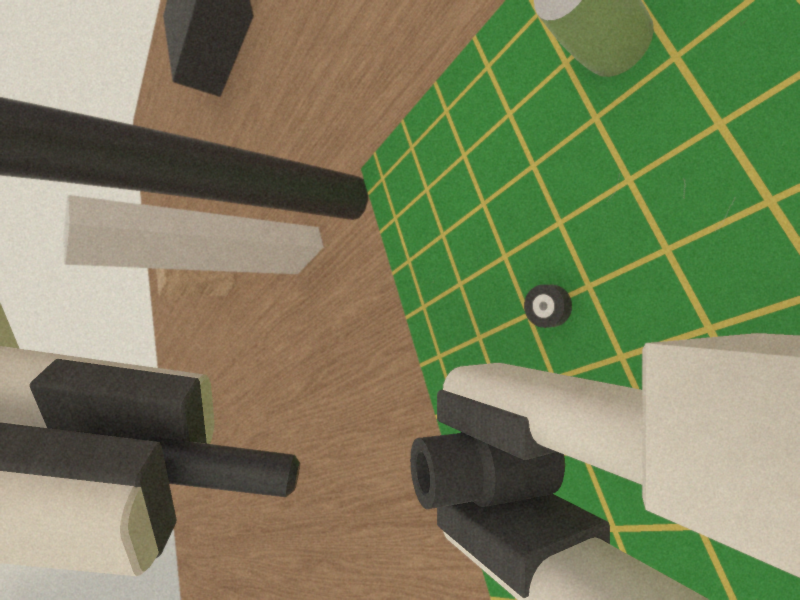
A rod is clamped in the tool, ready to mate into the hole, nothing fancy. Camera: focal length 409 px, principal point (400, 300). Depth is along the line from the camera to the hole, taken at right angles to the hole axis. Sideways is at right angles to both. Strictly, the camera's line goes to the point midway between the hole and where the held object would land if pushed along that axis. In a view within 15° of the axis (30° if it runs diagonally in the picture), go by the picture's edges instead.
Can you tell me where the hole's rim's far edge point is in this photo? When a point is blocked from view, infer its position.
(415, 473)
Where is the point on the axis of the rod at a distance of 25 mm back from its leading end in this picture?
(169, 461)
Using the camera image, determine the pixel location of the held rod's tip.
(297, 476)
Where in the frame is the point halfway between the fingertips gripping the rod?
(180, 465)
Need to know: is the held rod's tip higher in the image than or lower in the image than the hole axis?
higher
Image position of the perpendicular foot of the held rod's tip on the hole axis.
(297, 491)
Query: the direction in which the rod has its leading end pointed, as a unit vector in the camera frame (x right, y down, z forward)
[0.98, 0.16, 0.09]
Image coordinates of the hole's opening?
(421, 472)
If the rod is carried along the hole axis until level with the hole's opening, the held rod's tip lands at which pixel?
(420, 459)
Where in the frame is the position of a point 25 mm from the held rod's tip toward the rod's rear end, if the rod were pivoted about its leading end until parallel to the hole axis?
(156, 495)
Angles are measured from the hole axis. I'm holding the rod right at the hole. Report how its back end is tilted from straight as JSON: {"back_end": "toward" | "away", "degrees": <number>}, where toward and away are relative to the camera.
{"back_end": "away", "degrees": 9}
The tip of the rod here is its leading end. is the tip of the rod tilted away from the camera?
no
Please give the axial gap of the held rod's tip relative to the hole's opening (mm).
26.9 mm
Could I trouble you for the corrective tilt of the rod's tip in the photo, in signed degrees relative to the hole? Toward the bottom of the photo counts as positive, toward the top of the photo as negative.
-14°
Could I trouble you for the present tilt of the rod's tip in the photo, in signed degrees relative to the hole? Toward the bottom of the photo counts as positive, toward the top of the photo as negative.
+14°
